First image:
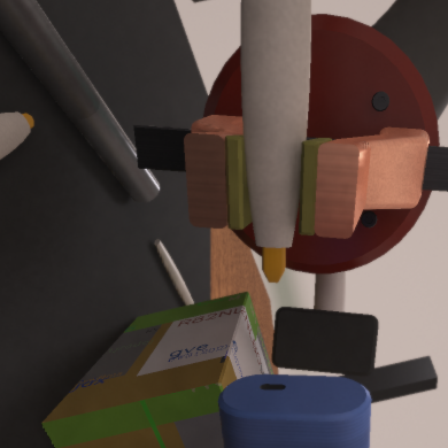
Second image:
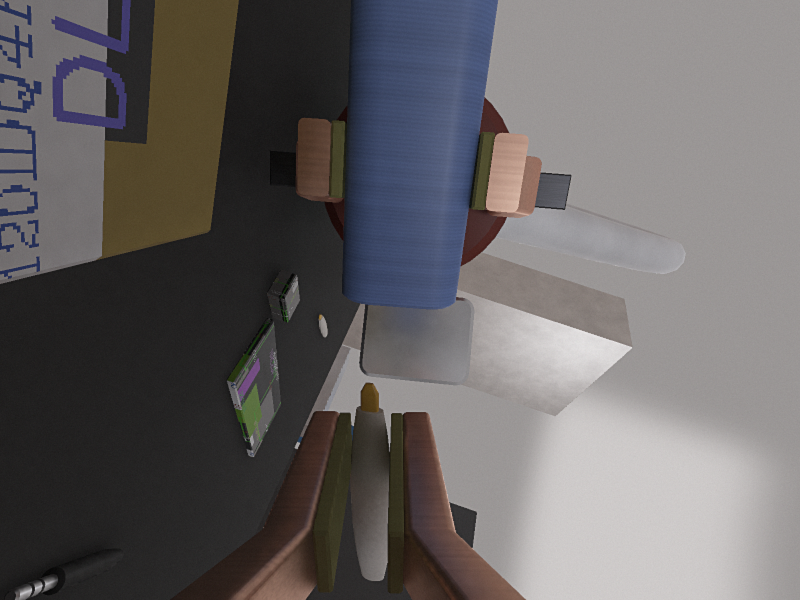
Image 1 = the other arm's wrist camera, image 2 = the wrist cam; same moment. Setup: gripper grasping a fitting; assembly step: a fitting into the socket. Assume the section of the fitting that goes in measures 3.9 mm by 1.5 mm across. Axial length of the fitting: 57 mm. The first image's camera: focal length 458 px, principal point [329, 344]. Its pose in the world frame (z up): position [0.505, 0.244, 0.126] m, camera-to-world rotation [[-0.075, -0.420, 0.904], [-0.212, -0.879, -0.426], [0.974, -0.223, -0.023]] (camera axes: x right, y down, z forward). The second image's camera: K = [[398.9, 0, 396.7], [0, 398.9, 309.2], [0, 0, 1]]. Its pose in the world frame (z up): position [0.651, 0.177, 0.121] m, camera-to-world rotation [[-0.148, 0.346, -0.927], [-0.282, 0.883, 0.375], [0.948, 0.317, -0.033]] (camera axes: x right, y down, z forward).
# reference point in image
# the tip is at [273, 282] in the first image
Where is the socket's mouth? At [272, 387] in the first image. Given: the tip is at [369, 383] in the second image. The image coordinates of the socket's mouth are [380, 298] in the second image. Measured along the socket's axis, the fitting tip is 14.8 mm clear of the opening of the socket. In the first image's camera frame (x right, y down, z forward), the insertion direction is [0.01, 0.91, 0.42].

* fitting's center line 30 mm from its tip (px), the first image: [275, 83]
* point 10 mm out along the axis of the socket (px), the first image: [268, 331]
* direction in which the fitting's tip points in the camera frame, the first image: [-0.06, 0.90, 0.43]
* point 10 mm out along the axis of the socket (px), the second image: [377, 340]
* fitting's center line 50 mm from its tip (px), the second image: [372, 556]
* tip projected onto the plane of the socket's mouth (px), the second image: [373, 316]
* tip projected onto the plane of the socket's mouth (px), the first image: [278, 358]
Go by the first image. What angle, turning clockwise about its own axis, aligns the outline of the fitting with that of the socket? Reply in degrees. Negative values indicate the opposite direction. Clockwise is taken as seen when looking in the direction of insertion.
12
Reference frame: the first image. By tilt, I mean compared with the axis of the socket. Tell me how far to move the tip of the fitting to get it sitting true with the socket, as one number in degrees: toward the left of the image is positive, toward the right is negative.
-4°
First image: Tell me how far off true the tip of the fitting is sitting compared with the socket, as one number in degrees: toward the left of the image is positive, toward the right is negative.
4°
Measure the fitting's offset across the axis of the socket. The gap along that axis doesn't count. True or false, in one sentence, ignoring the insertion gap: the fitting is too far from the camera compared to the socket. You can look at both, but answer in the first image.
True, it is too far from the camera.
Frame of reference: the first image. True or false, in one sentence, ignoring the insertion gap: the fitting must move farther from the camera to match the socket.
False, it must not move farther from the camera.
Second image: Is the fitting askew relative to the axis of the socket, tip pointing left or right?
left
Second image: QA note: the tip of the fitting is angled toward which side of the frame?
Left
